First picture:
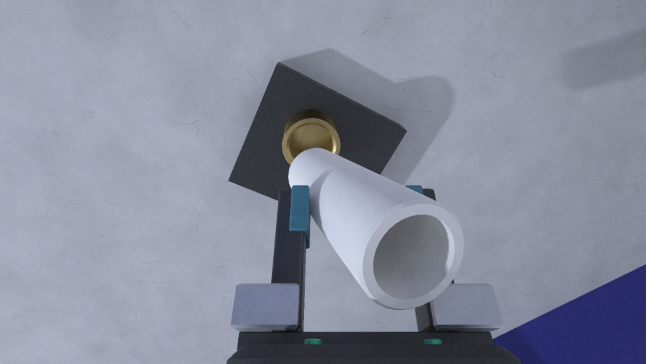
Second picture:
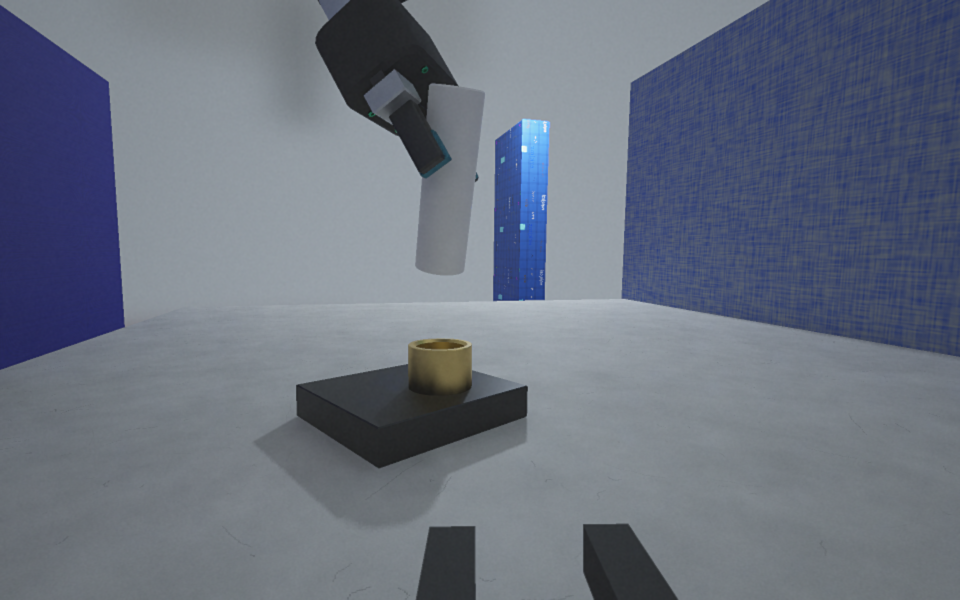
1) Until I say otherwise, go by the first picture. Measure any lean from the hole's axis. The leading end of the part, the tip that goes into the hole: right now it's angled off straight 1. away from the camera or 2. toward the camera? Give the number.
1
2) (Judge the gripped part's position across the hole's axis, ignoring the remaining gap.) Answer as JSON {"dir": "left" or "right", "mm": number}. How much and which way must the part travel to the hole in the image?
{"dir": "left", "mm": 1.2}
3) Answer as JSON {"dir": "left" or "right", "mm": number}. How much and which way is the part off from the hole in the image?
{"dir": "right", "mm": 1.2}
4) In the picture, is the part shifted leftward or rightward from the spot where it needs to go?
It's shifted rightward.
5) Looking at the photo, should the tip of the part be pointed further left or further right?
It should be pointed further right.
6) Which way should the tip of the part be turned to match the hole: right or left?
Right
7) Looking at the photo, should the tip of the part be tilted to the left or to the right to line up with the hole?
To the right.
